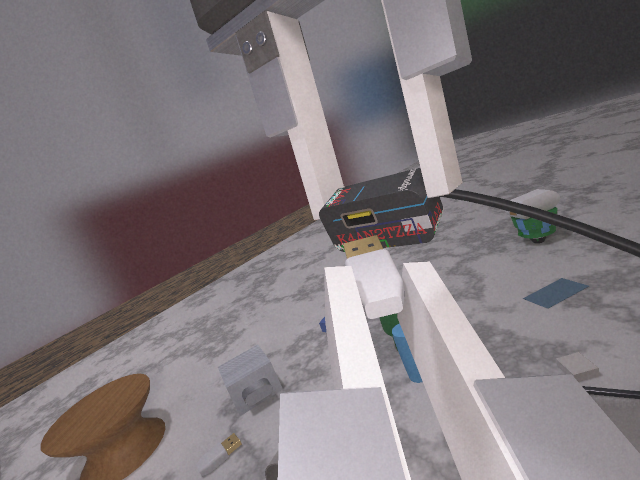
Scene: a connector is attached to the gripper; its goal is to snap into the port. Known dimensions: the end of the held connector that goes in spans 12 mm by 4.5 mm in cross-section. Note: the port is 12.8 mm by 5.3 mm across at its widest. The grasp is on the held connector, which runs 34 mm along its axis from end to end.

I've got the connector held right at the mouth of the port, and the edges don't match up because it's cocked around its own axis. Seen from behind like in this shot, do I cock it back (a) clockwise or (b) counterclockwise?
b

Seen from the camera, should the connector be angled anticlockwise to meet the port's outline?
Yes

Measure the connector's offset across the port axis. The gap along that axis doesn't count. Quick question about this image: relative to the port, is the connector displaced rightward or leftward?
It's displaced rightward.

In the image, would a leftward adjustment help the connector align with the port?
Yes

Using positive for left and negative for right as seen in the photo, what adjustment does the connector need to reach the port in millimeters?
+5.8 mm

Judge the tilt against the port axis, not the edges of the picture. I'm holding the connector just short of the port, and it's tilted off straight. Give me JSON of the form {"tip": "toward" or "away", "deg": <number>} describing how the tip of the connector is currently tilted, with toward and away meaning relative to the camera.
{"tip": "away", "deg": 23}

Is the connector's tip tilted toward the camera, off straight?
No.

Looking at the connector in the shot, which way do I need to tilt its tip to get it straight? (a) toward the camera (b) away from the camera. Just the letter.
a

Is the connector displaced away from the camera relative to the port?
No

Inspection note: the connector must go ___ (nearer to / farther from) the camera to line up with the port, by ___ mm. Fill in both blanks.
Farther from, 4.5 mm

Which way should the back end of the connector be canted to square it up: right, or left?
It should be canted left.

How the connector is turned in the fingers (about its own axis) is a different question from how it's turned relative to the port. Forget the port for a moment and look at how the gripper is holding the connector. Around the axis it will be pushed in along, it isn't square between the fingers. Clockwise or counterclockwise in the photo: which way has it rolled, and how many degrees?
counterclockwise, 13 degrees
